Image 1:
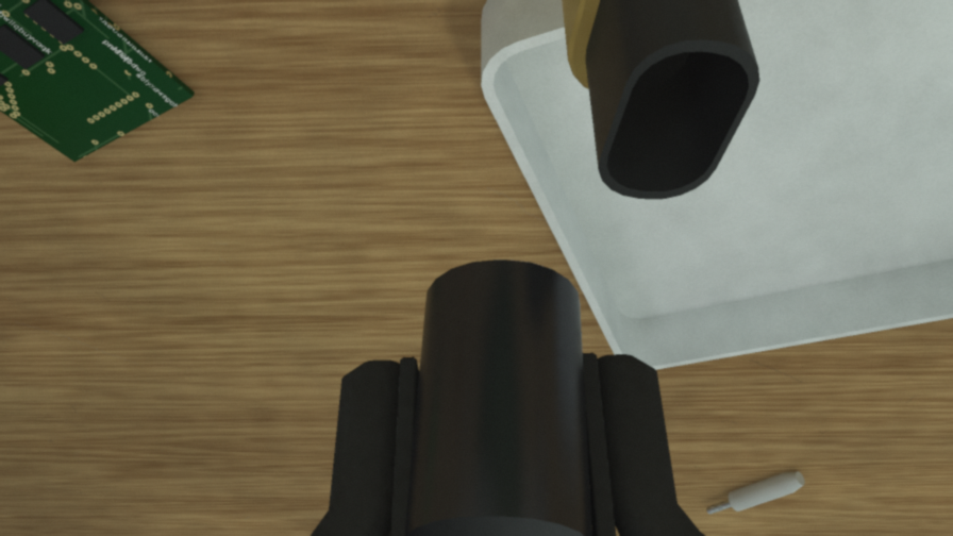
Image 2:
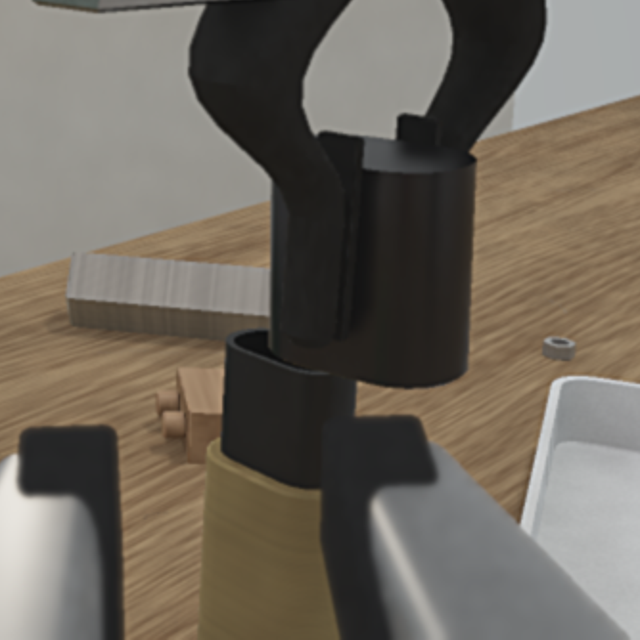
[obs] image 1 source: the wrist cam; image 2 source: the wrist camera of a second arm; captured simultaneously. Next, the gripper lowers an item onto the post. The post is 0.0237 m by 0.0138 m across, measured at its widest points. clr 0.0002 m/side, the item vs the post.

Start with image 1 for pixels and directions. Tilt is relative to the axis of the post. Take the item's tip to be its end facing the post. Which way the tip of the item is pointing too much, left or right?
It points too much to the right.
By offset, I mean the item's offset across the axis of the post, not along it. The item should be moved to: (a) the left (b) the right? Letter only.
b
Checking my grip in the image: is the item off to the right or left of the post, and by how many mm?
Left, 22 mm
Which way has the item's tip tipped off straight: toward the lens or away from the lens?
Away from the lens, by 2°.
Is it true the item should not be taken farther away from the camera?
Yes
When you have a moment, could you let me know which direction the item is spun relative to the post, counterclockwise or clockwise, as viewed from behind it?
Counterclockwise
